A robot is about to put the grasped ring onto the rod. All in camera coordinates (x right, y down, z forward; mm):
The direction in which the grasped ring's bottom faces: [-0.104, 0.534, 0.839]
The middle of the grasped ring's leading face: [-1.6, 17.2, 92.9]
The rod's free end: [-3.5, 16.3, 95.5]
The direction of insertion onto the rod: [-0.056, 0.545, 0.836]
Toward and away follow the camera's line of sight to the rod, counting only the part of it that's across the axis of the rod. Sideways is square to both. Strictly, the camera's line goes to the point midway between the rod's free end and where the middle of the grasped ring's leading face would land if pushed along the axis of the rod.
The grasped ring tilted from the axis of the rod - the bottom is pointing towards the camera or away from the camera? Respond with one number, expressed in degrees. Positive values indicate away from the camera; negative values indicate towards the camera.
0
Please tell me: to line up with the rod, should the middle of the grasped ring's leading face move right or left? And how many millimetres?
2 mm left
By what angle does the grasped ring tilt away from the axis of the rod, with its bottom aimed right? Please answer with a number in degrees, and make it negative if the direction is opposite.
-3
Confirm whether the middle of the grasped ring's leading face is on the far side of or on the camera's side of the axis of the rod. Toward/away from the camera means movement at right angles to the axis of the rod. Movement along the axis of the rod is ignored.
camera's side
